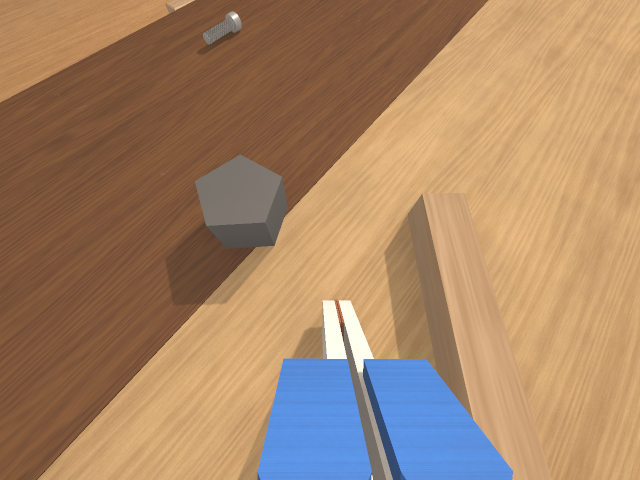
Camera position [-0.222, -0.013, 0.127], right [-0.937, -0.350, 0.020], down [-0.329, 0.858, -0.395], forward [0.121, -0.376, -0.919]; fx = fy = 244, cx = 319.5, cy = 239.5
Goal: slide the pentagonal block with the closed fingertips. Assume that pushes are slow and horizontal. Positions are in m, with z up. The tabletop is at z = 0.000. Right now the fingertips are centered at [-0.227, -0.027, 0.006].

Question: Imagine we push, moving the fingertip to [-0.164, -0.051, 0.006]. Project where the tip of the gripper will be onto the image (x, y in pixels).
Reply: [239, 231]

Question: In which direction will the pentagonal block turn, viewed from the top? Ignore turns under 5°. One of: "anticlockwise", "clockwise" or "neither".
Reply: clockwise
